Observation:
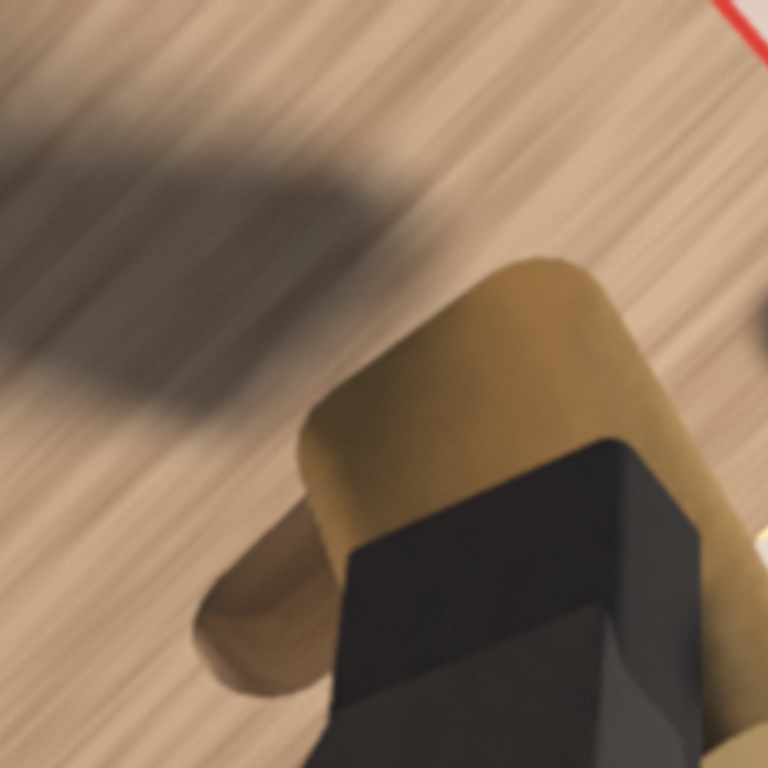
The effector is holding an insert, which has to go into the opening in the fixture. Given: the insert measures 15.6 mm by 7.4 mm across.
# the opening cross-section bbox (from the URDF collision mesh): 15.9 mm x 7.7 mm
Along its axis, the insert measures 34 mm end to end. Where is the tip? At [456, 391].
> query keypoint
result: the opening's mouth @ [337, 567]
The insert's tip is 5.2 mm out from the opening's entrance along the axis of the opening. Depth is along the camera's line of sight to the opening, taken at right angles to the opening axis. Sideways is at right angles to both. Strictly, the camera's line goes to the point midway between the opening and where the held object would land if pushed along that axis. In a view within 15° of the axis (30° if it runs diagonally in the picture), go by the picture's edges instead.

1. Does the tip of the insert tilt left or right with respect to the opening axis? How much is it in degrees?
Right, 2°
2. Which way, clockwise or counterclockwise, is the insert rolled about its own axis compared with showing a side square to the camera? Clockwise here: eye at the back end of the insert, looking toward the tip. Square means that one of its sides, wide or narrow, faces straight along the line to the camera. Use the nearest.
Counterclockwise
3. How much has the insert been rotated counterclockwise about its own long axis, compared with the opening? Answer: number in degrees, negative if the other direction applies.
-7
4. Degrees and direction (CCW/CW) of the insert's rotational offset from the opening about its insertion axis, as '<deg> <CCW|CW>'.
7 CW
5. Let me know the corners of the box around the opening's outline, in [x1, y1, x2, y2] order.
[192, 430, 482, 698]
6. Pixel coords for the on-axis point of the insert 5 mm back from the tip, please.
[483, 449]
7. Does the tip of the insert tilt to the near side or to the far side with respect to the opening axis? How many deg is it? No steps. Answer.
Near side, 3°
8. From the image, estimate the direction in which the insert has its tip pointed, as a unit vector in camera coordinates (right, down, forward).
[-0.29, -0.59, 0.75]
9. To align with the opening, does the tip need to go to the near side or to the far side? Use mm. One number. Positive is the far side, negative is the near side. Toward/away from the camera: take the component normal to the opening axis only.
8.2
